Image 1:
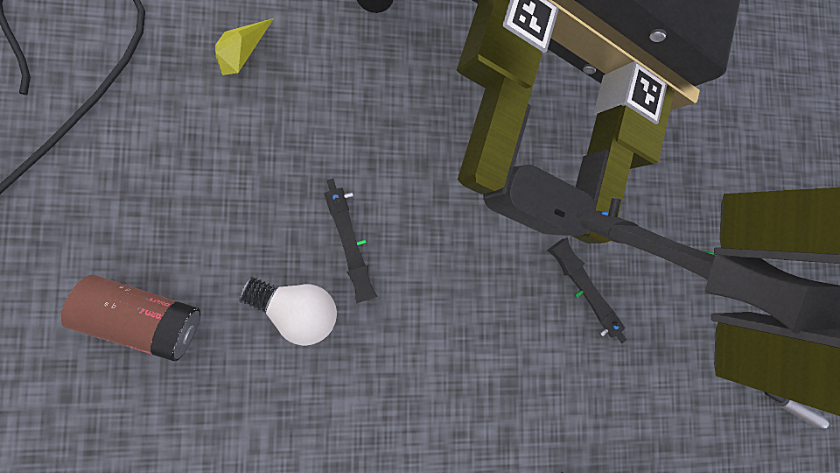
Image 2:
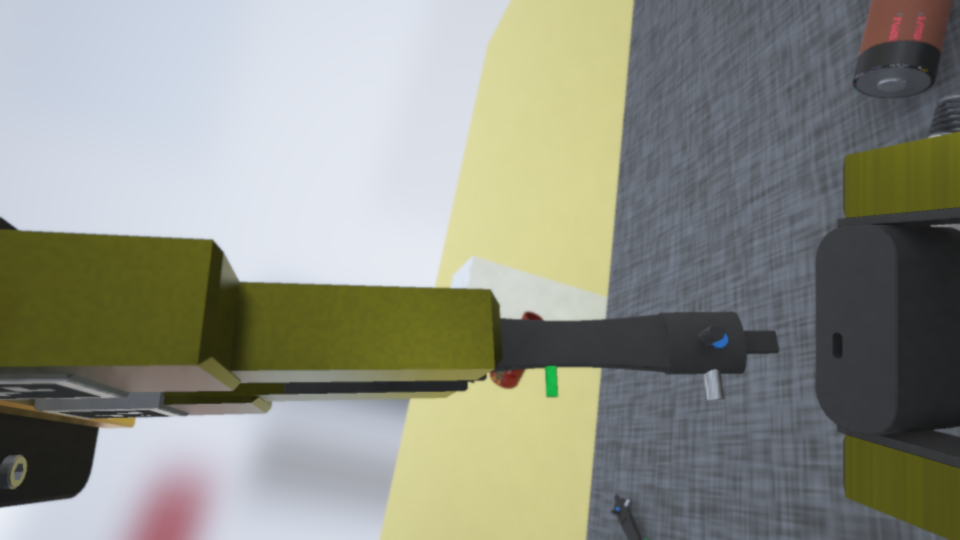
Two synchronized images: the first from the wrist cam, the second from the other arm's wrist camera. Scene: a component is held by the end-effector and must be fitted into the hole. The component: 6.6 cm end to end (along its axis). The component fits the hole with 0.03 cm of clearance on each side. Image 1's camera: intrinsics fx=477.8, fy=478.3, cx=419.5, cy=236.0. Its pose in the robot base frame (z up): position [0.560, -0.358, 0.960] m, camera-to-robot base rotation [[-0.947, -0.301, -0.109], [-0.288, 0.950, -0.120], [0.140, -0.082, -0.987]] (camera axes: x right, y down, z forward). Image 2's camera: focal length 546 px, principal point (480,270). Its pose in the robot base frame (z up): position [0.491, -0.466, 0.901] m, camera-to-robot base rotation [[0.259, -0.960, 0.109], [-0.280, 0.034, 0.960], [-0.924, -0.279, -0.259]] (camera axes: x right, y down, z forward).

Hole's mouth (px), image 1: (559,213)
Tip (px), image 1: (581,215)
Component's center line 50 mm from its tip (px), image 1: (737,276)
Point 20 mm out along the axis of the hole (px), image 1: (607,212)
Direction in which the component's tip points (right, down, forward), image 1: [-0.30, -0.28, 0.91]
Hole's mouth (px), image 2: (837,345)
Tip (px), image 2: (775,341)
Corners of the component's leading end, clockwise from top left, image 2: (771,331), (775,329), (779,352), (775,354)
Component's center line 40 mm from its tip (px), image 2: (527,344)
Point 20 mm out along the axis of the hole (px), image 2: (732,349)
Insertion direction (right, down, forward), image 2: [0.97, 0.00, 0.24]
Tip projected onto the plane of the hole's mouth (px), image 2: (831,339)
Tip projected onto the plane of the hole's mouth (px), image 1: (556,215)

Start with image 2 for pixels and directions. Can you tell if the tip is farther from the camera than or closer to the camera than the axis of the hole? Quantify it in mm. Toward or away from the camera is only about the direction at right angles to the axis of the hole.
Farther, 1.0 mm

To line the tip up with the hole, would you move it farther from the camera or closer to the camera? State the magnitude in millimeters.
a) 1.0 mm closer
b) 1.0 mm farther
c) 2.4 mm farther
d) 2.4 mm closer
a

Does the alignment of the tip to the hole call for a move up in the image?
No

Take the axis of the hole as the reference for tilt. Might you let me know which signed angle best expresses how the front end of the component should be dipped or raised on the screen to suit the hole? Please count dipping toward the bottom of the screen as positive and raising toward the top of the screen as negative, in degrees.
-1.7°

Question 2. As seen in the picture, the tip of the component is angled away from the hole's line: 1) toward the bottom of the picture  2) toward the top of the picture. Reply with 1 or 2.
1

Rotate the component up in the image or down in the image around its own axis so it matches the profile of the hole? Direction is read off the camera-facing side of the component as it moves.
Down

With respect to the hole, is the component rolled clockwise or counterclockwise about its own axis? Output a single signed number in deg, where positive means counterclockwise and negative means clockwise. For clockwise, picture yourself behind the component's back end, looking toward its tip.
+18.9

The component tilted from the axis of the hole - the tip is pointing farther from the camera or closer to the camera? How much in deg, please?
Closer, 14.3°

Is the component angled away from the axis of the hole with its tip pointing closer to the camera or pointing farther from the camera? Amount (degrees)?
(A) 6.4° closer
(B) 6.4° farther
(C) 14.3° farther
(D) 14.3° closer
D

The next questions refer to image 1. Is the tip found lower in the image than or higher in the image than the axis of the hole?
Lower
